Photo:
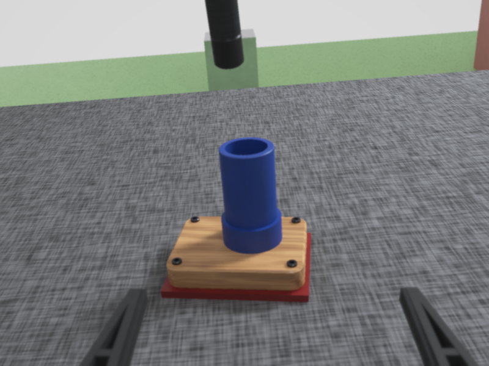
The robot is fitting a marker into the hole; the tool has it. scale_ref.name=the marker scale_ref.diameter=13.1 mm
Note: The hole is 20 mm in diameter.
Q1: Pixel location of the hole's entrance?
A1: (246, 146)

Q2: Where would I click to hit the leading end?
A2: (229, 63)

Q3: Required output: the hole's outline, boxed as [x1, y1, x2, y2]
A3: [224, 139, 267, 155]

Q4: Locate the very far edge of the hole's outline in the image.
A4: (245, 139)

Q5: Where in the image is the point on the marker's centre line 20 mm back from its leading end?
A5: (223, 18)

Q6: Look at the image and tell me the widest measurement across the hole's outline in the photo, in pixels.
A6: 43 px

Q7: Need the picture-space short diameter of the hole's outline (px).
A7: 16 px

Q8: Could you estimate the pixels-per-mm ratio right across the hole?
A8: 2.2

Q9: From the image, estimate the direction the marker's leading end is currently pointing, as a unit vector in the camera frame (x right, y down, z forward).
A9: [0.10, 0.79, 0.61]

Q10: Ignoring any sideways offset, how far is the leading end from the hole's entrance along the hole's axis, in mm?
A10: 38.7 mm

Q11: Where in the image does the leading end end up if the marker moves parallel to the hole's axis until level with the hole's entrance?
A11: (236, 146)

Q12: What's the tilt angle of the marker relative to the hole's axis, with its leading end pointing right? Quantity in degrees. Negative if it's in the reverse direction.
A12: 3

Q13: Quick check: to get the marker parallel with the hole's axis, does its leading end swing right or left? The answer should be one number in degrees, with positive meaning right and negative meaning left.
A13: -3

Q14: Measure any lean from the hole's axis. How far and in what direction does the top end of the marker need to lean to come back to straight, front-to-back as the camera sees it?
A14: 12° away from the camera

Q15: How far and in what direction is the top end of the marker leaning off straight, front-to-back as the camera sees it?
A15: 12° toward the camera
